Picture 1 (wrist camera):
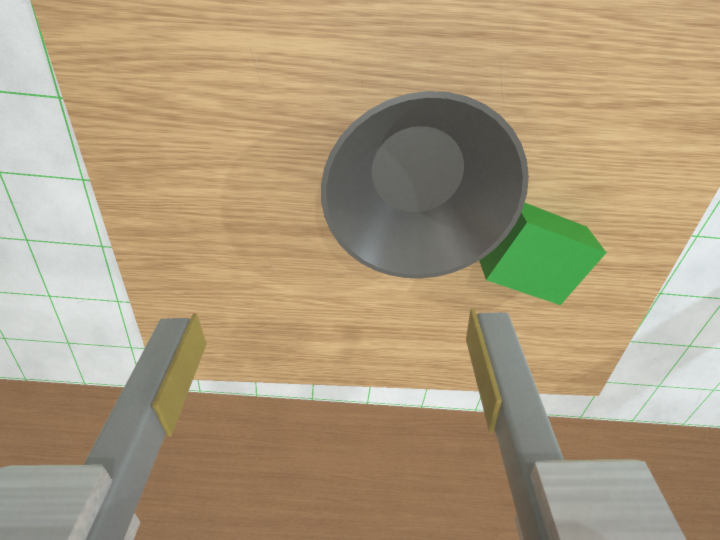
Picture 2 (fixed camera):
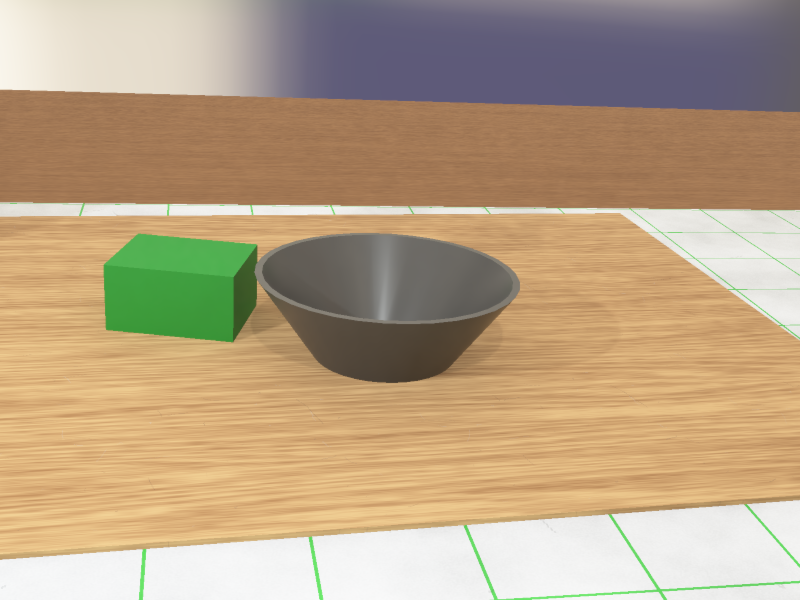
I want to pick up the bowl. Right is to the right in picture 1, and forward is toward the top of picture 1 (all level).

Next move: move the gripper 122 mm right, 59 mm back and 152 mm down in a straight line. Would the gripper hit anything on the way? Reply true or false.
false
